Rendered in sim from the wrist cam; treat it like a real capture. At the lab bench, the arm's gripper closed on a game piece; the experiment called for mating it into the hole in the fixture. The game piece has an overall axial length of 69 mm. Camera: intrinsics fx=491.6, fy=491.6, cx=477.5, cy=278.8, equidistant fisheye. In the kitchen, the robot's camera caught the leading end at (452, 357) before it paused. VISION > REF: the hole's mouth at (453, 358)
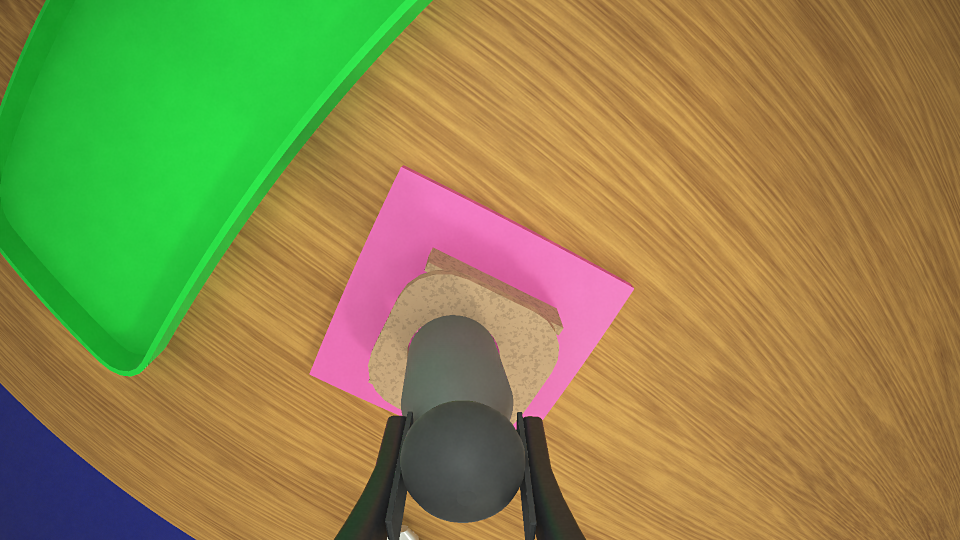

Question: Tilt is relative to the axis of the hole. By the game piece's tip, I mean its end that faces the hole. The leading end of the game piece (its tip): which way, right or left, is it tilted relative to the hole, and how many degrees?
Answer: Left, 4°
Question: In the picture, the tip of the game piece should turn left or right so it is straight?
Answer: right
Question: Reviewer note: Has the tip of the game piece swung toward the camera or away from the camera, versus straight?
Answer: The tip has swung 10° away from the camera.
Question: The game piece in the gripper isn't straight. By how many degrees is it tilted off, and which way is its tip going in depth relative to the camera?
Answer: 10°, tip away from the camera
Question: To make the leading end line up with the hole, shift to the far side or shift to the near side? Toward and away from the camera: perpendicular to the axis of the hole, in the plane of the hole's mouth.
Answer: Far side
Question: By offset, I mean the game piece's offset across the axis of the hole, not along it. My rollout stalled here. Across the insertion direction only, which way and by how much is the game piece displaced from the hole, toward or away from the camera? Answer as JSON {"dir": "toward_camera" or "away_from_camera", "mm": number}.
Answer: {"dir": "toward_camera", "mm": 4}
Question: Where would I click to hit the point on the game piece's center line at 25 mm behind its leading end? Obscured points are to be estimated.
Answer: (456, 392)
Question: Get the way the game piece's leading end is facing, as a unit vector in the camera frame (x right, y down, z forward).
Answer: [-0.08, -0.20, 0.98]
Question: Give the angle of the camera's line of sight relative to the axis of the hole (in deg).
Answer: 31
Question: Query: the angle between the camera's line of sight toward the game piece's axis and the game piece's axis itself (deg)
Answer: 21
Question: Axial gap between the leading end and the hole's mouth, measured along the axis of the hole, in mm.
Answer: 5 mm
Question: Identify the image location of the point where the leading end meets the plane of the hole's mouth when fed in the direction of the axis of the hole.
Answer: (453, 349)
